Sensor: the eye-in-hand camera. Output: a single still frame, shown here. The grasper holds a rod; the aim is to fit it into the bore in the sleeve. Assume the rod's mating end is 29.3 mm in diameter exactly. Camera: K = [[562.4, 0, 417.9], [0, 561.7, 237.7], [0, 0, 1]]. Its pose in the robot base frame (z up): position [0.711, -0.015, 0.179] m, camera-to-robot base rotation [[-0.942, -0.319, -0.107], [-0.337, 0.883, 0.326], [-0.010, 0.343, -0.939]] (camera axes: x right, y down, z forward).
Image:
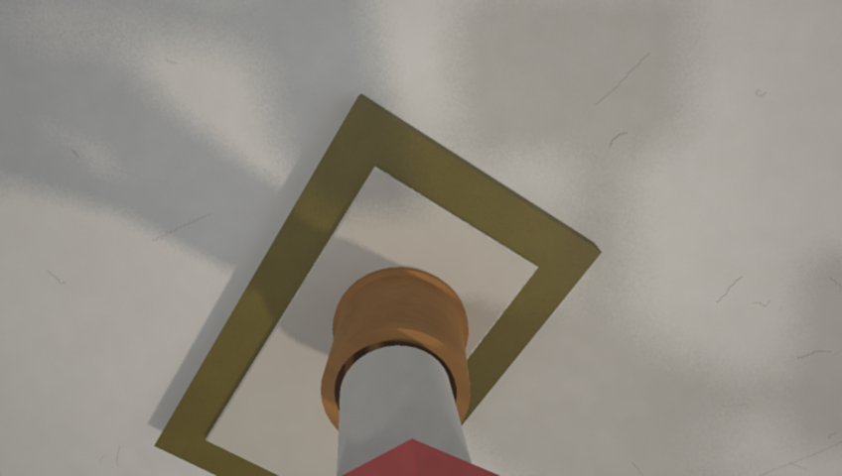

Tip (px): (395, 394)
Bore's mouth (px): (395, 394)
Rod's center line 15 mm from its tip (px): (399, 431)
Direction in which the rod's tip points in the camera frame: [-0.11, -0.34, 0.94]
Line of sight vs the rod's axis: 35 deg
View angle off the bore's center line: 36 deg
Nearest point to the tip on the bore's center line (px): (394, 405)
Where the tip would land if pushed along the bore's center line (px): (396, 383)
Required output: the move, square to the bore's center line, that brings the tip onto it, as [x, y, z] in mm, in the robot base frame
[-0.9, 3.4, 0.0]
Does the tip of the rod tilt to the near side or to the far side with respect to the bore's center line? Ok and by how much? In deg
1 deg to the far side
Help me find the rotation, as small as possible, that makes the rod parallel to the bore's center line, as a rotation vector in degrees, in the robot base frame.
[-2, 6, 0]
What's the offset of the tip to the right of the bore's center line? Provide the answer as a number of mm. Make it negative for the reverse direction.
0.0
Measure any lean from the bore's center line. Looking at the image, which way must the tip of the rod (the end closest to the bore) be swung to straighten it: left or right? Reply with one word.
right
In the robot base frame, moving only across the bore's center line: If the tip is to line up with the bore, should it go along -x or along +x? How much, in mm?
0.9 mm -x
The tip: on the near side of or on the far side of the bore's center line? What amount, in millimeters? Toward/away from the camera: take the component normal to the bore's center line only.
3.5 mm to the near side
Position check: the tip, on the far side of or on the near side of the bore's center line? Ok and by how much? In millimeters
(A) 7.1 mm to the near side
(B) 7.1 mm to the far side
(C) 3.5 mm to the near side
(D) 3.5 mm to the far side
C
